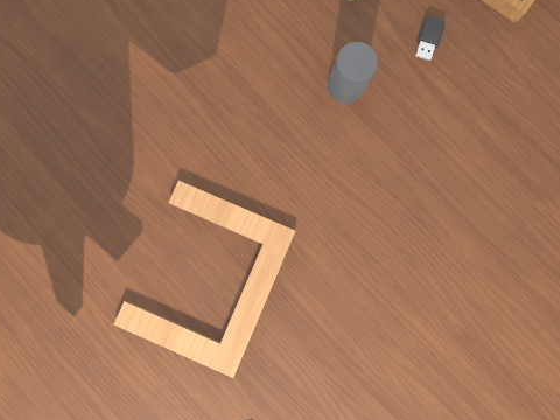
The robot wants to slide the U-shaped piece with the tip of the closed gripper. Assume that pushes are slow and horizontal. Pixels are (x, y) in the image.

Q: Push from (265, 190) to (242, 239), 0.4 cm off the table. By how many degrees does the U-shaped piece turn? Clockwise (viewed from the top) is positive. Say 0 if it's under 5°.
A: 0
